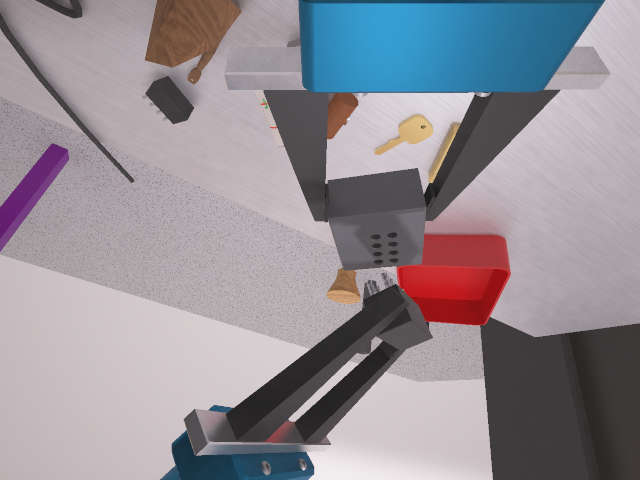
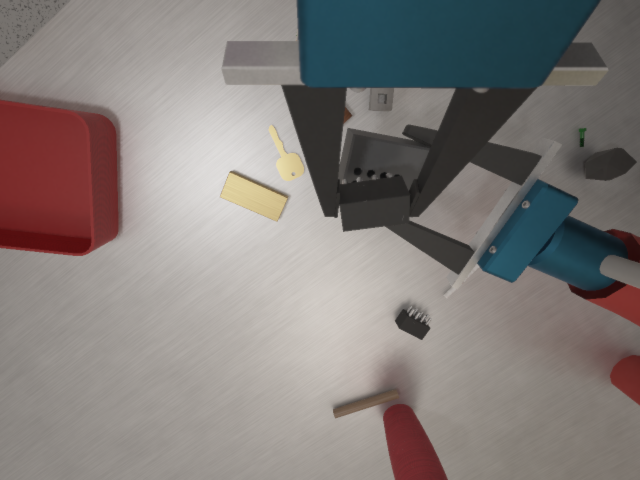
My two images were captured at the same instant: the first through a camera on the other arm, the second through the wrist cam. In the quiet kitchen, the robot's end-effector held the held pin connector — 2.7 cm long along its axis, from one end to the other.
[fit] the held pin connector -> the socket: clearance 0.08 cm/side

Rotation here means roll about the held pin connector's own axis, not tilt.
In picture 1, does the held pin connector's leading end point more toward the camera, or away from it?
Away
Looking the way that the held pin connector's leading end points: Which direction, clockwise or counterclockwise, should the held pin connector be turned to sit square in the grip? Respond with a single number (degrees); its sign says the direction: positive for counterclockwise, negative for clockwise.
-8
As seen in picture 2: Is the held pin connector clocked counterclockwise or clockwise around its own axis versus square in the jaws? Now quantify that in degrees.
8 deg counterclockwise
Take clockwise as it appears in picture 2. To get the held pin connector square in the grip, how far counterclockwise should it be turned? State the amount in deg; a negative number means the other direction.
-8
